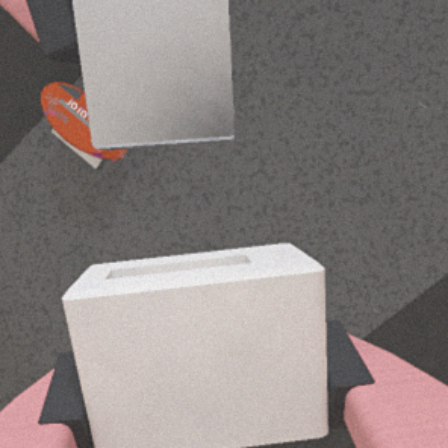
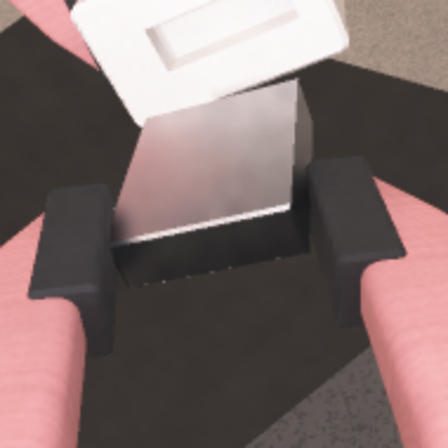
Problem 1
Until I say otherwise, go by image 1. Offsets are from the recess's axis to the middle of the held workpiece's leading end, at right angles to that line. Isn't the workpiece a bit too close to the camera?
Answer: No

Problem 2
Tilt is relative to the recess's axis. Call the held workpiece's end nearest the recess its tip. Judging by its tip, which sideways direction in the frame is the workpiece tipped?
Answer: Left

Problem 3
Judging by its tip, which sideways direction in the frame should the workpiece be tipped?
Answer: Right
